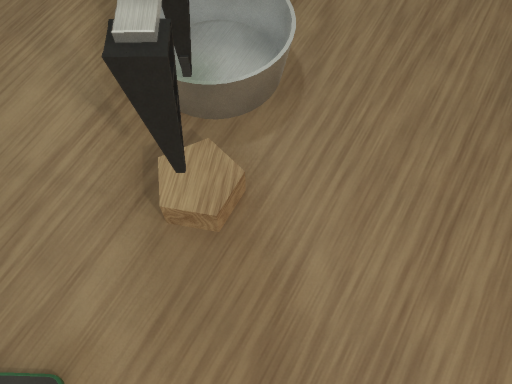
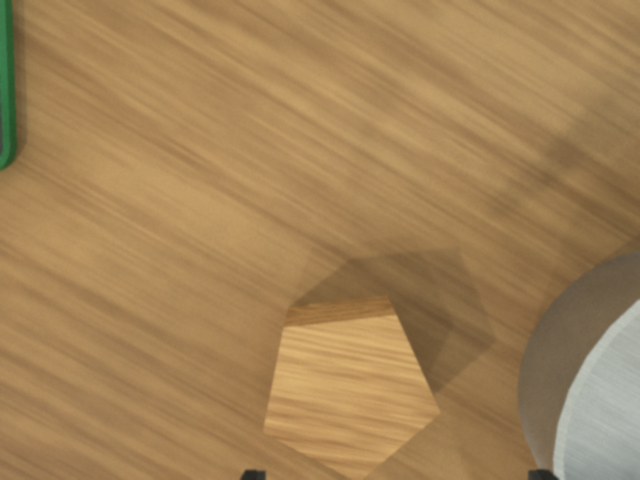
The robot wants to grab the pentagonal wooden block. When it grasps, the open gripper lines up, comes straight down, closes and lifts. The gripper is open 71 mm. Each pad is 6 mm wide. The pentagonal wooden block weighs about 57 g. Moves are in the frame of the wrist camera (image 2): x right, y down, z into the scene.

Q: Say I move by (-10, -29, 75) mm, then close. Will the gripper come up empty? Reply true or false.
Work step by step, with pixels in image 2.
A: Open fingertips: (261, 328) and (433, 328)
Their height above the table: 12 mm
Way in: clear.
The fingers overlap it by 18 mm from their tips.
Width at the pads: 49 mm
Once gripped, the pads press on it about 20° from head-on.
Weight: about 57 g
Center of mass: (346, 379), 21 mm horizontally from the middle of where it's gripped
The pads can hold that.
Answer: false

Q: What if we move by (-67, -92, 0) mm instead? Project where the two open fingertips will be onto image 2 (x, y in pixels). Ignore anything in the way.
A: (19, 141) and (280, 140)

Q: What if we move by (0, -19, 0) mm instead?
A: (266, 409) and (527, 408)
